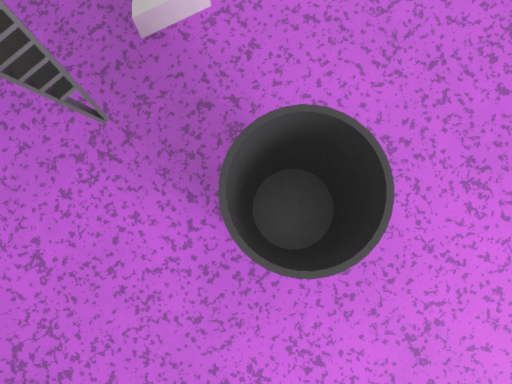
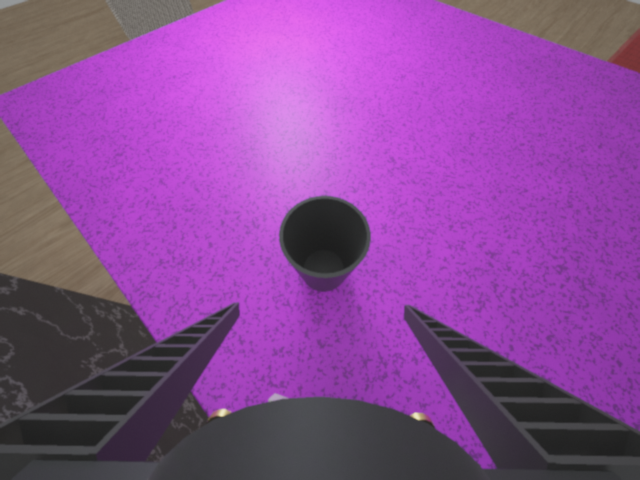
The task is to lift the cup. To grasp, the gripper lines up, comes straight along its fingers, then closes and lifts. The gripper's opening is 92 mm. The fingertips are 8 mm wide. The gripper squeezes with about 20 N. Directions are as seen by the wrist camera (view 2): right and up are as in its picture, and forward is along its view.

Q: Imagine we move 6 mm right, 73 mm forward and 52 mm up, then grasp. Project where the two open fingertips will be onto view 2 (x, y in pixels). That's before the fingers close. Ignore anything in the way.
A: (275, 224) and (381, 225)

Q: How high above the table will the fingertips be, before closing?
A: 98 mm

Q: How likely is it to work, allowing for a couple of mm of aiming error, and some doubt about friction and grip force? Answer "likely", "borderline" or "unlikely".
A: likely
